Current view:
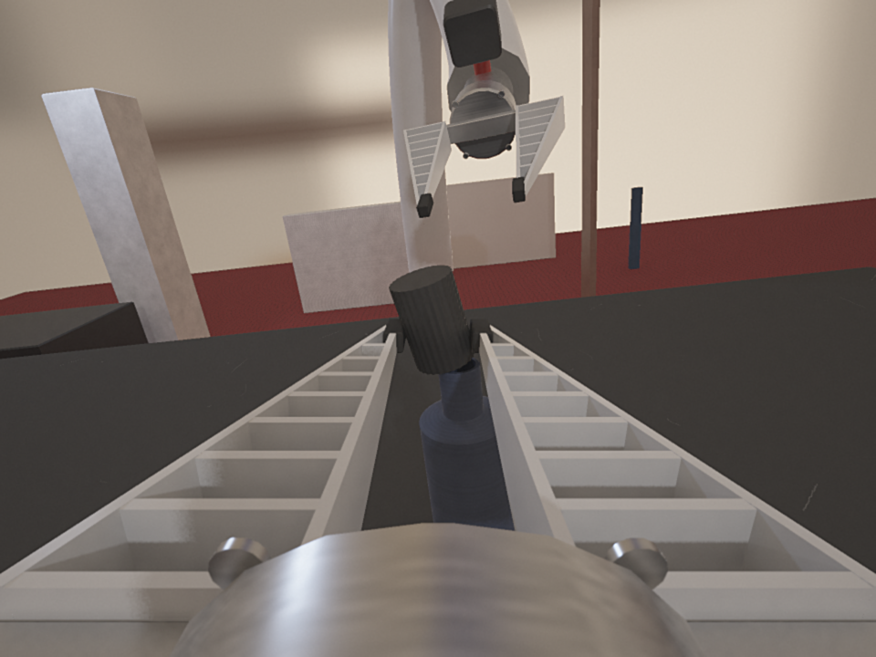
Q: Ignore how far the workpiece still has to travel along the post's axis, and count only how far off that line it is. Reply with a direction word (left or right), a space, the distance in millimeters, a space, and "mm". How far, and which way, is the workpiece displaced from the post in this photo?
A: left 4.4 mm

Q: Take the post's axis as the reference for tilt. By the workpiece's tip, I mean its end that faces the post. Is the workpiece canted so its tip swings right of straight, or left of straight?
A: Right

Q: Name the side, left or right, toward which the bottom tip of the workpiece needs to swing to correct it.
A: left

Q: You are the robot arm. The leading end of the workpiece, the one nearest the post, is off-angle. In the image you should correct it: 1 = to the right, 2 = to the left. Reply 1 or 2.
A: 2

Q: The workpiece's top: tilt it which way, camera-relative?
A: Away from the camera.
